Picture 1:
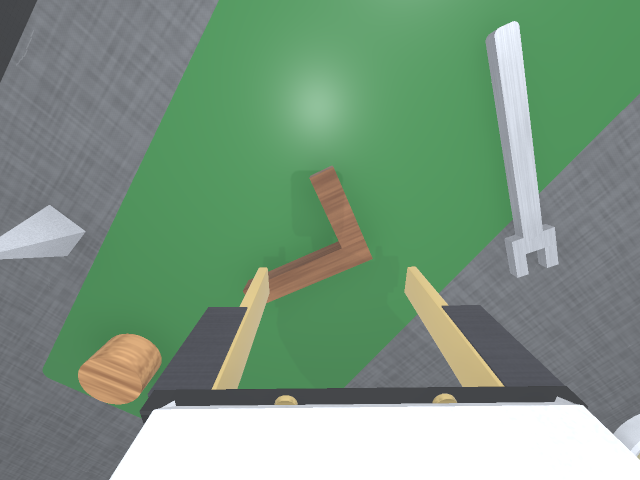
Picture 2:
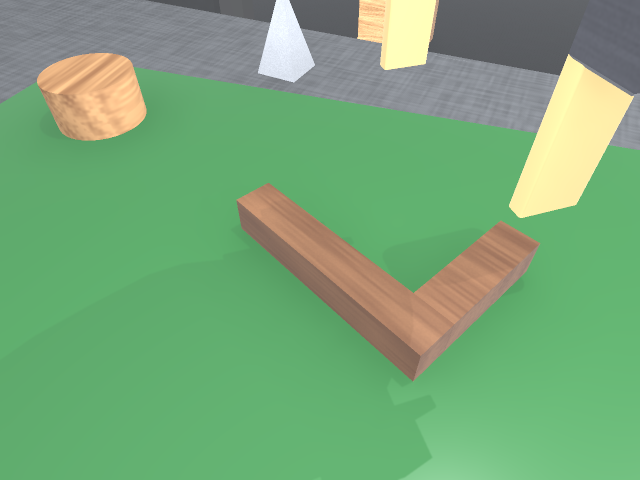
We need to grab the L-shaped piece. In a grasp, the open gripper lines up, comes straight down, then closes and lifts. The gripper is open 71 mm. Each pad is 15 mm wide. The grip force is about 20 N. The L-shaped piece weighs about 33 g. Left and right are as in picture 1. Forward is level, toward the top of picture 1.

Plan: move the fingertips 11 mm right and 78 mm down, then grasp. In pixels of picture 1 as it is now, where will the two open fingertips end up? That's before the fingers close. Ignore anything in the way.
(300, 234) and (387, 233)

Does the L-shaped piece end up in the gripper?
Yes

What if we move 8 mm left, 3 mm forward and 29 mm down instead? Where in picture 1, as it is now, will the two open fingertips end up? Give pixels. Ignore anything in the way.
(263, 254) and (377, 253)

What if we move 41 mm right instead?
(348, 280) and (484, 279)
